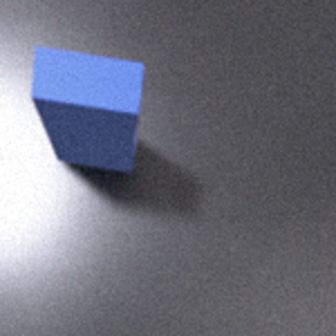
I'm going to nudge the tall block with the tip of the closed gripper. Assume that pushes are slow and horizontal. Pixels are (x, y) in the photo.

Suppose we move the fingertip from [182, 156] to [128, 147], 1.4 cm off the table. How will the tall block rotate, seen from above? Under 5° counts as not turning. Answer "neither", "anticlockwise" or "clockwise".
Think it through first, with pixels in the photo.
In the photo, it goes mostly left.
The center of mass is at [92, 120]. Projected to the push's height, it's at [95, 141].
The push's line passes through the center of mass.
Pushing left, through the center of mass, slides it with almost no turn.
Answer: neither
